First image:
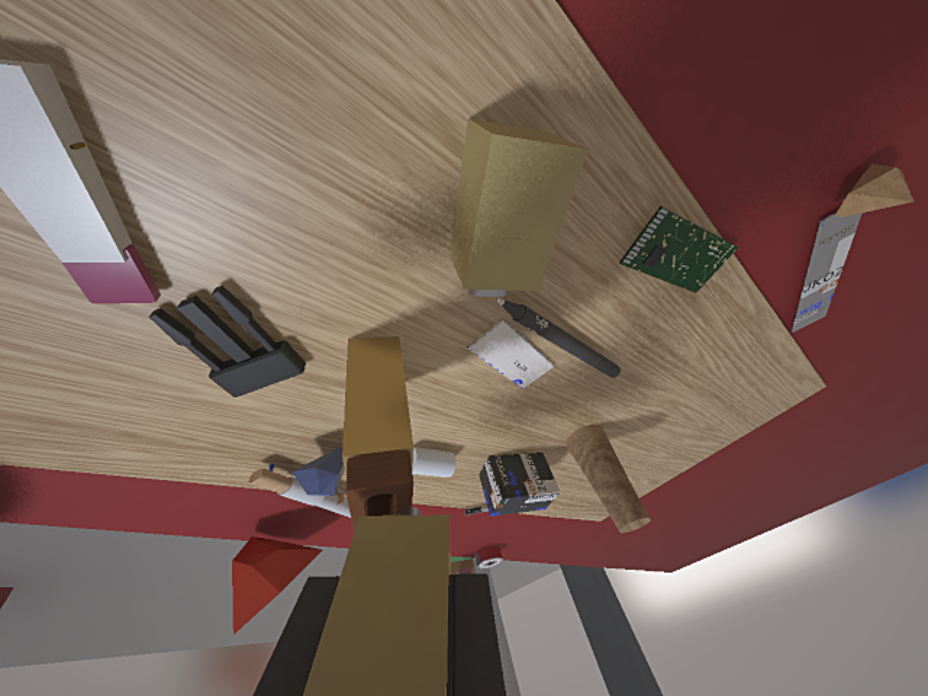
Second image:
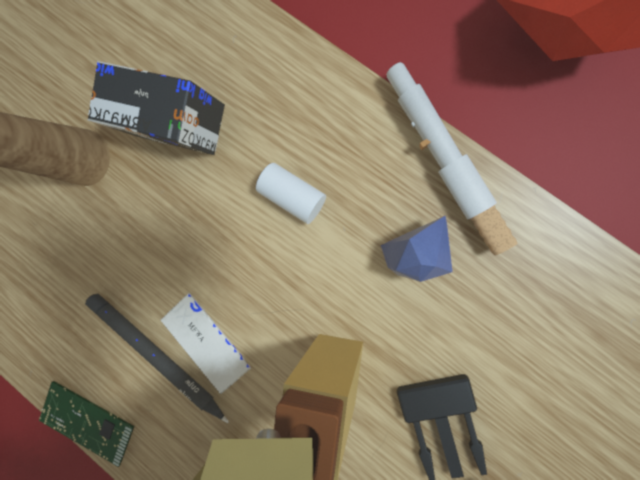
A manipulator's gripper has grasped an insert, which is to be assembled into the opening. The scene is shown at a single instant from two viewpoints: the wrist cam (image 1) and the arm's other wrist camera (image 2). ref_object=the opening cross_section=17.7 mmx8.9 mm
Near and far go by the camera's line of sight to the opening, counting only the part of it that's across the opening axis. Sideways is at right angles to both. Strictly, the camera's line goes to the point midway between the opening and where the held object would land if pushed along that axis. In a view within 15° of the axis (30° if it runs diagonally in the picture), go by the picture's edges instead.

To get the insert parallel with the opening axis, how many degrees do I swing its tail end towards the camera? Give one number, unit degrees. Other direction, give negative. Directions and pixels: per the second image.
13
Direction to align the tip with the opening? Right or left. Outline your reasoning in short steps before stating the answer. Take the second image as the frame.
Tip at (269, 447), opening at (301, 454)
Gap along the axis ≈ 4.8 mm
Pushed straight in, it lands at (275, 437)
Its miss has a component of 31.4 px left
Scale that way ≈ 3.42 px/mm
Offset = 31.4 / 3.42 = 9.2 mm
=> Right
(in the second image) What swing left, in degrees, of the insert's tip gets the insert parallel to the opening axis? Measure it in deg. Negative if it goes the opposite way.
-18
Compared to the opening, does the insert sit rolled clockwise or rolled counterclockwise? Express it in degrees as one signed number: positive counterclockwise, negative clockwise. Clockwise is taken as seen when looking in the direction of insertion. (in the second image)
5
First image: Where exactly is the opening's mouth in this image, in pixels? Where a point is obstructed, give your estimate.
(381, 508)
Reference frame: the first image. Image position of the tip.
(411, 523)
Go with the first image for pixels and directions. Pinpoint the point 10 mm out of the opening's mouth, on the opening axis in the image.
(383, 543)
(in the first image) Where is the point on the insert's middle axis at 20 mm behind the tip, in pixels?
(401, 592)
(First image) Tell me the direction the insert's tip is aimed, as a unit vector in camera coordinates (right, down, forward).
[-0.02, -0.39, 0.92]
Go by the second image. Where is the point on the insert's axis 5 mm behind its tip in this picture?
(267, 463)
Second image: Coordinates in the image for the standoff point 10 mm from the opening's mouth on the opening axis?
(292, 477)
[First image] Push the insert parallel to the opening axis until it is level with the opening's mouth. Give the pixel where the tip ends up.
(409, 508)
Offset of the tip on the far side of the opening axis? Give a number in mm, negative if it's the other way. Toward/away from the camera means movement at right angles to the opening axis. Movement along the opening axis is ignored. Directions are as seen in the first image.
3.5
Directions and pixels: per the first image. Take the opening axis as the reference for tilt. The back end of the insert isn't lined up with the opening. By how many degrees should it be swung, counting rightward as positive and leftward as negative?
+13°
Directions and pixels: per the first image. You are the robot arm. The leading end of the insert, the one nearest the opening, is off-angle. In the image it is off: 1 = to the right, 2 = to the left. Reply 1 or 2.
1
